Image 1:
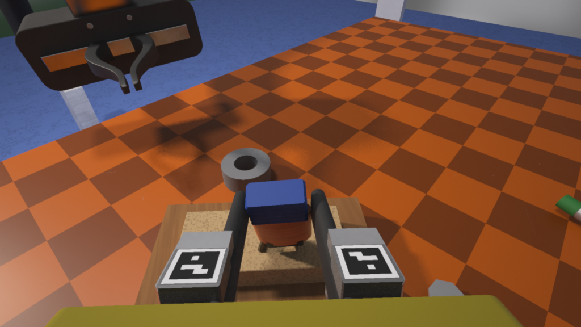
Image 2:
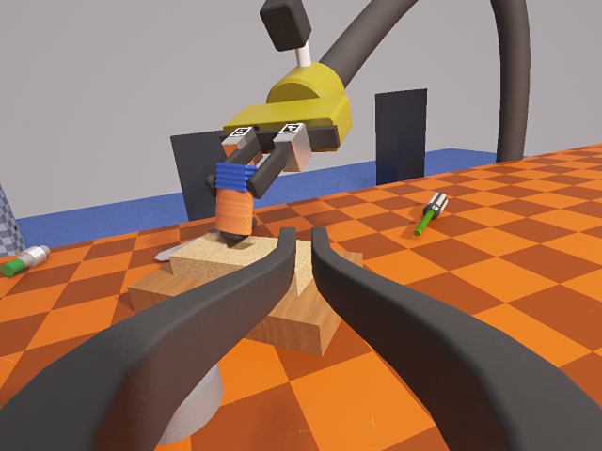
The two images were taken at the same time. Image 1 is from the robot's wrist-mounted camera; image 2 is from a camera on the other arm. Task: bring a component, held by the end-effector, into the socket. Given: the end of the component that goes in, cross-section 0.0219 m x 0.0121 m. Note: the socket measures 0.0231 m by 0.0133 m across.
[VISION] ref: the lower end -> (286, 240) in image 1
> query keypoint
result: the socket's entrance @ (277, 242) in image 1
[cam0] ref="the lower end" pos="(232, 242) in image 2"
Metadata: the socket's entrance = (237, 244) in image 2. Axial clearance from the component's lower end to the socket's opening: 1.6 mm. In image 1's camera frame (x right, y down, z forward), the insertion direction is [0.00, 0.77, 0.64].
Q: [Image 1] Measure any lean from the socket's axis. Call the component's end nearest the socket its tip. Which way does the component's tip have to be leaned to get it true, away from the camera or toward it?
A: Toward

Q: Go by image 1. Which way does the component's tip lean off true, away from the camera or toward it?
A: Away

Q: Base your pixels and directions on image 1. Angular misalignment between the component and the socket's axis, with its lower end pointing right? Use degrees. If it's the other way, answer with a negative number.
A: 5

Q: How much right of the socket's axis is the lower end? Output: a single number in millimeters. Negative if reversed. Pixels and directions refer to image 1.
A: 5.2

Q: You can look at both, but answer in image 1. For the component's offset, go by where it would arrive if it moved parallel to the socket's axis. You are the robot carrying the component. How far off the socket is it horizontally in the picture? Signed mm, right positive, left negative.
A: +5.2 mm
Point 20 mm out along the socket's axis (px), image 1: (277, 221)
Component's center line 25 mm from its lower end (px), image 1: (282, 223)
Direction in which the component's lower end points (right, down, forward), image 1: [0.08, 0.58, 0.81]
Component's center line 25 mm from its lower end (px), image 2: (234, 210)
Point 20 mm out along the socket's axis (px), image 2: (233, 220)
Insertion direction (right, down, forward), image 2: [0.09, 0.94, 0.34]
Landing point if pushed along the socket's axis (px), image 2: (232, 244)
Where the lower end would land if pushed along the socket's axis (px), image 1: (286, 241)
